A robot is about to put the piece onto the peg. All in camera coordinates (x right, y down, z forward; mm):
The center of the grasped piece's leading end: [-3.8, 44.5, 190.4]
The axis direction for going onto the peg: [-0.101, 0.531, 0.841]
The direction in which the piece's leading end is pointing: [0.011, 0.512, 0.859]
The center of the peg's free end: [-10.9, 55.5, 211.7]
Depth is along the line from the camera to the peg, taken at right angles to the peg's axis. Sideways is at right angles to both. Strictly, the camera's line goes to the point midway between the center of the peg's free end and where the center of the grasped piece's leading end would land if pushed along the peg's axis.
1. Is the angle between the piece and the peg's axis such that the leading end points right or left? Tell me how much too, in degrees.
6° right

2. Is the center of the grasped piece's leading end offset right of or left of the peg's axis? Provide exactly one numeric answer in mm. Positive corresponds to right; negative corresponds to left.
5

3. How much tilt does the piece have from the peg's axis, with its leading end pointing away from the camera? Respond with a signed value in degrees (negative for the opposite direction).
3

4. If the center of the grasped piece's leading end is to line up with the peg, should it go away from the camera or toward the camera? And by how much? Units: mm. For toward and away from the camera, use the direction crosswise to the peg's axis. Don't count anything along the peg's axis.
1 mm away
